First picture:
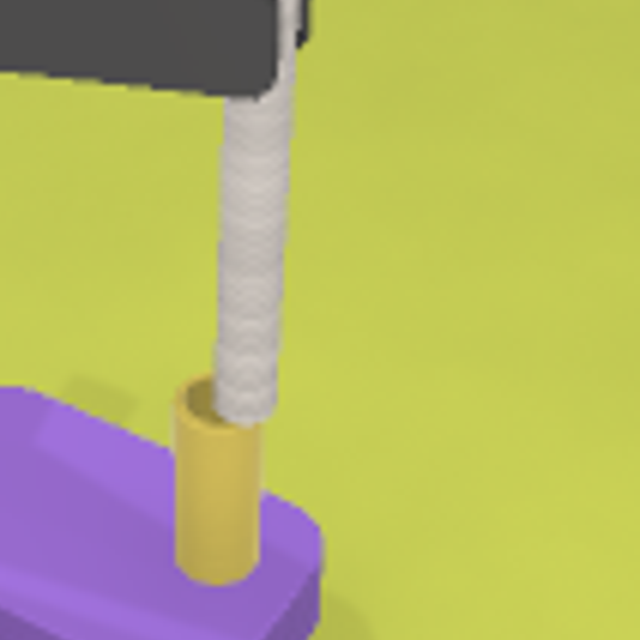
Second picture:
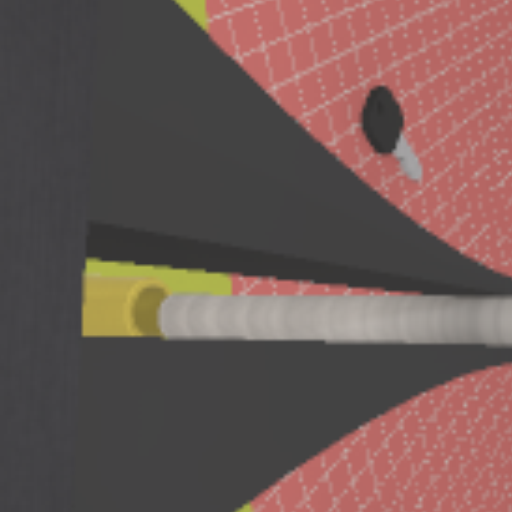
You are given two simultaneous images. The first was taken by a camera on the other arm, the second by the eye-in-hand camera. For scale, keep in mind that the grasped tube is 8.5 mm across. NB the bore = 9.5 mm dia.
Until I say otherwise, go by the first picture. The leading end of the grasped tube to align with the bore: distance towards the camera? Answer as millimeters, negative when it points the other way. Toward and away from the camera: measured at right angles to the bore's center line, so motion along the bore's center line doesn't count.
-2.3

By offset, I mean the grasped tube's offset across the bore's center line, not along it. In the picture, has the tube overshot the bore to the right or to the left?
It has overshot to the right.

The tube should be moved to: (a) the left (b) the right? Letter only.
a

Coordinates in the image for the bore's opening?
[218, 398]

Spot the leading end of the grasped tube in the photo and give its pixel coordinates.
[245, 403]

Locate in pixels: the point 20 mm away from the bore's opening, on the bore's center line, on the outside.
[220, 286]

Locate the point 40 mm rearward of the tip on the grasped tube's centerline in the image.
[255, 161]

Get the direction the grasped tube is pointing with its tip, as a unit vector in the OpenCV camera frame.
[-0.02, 0.80, 0.60]

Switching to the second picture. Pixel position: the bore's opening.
[152, 311]

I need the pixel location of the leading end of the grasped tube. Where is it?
[174, 316]

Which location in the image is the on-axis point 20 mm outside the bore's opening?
[248, 314]

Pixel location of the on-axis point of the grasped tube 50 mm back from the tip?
[421, 319]

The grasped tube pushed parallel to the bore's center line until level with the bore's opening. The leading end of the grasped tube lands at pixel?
[168, 316]

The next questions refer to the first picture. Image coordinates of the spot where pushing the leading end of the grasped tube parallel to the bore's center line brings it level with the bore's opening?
[244, 410]

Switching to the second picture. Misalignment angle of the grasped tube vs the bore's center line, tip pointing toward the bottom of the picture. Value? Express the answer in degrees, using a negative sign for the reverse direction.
1
